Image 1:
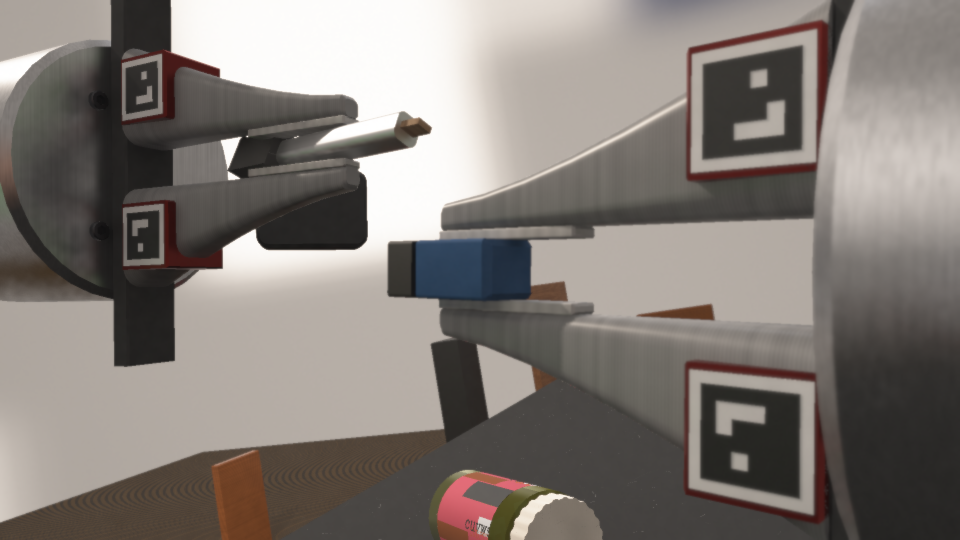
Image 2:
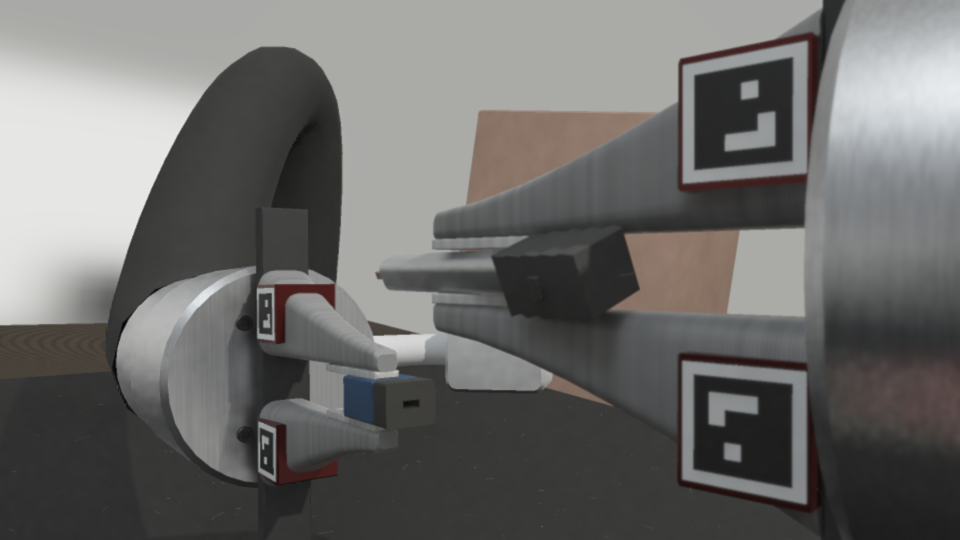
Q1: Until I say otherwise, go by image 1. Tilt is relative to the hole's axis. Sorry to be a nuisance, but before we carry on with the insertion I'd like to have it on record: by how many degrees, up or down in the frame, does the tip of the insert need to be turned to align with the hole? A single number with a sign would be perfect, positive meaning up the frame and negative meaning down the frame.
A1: -2°
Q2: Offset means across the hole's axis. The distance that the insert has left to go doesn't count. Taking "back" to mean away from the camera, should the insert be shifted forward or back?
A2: forward
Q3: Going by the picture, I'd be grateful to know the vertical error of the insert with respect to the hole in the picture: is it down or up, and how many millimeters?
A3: Up, 27.8 mm
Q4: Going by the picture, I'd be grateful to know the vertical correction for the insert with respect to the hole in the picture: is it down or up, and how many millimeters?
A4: Down, 27.8 mm
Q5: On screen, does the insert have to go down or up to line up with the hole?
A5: Down
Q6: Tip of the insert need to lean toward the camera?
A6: Yes
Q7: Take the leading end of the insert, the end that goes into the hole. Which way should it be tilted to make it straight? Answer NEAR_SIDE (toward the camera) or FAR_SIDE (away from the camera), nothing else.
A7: NEAR_SIDE
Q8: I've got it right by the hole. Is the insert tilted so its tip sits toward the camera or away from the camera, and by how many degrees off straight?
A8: Tip away from the camera, 2°
